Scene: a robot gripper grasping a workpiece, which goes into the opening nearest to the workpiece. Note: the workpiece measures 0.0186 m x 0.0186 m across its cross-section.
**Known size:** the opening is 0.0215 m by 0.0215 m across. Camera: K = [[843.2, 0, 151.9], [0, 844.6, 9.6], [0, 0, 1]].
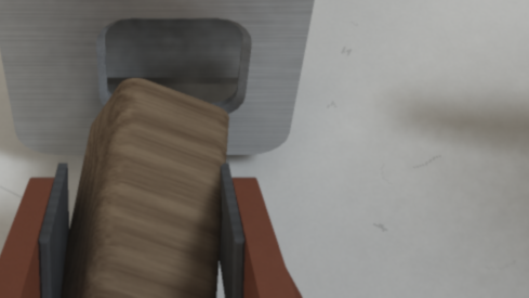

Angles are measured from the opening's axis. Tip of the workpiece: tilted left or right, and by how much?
Right by 7°
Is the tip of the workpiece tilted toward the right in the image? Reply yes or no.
yes
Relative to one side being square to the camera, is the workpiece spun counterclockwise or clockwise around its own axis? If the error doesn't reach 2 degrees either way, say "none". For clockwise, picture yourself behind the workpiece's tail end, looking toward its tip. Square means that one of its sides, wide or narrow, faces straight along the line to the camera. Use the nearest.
clockwise
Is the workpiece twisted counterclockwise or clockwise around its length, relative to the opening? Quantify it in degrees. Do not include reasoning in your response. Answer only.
24 degrees clockwise
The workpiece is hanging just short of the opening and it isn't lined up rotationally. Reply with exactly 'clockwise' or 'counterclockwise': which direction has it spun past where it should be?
clockwise
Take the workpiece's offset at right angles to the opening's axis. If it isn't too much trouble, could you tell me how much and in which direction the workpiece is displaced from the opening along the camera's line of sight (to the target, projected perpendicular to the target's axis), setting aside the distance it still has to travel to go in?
7 mm away from the camera
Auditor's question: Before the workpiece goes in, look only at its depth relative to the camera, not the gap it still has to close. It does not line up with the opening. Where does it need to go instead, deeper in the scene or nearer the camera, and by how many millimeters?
Nearer the camera, 7 mm
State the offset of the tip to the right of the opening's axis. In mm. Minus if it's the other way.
-2
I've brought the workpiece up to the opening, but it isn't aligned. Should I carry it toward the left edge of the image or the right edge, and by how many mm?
The right edge, 2 mm
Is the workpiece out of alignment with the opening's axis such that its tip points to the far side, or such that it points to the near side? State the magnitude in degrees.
2 degrees to the near side
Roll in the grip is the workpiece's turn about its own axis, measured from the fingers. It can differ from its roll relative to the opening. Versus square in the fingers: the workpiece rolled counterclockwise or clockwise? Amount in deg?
24 degrees clockwise
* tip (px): (158, 122)
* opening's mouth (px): (173, 71)
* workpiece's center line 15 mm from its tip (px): (146, 204)
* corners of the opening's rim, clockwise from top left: (102, 23), (246, 23), (236, 113), (108, 113)
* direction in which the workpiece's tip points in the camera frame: [0.12, -0.72, 0.68]
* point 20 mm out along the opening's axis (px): (175, 177)
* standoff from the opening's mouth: 5 mm
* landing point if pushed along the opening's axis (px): (158, 100)
